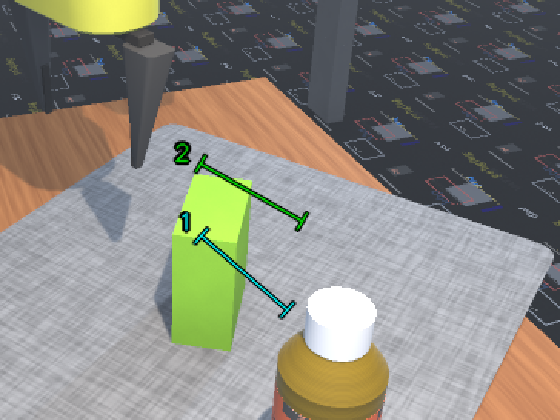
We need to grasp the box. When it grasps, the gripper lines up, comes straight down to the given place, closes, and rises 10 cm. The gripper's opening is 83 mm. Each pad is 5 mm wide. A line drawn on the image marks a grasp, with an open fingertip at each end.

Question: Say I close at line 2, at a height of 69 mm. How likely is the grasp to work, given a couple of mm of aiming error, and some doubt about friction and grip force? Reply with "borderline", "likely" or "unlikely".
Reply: unlikely
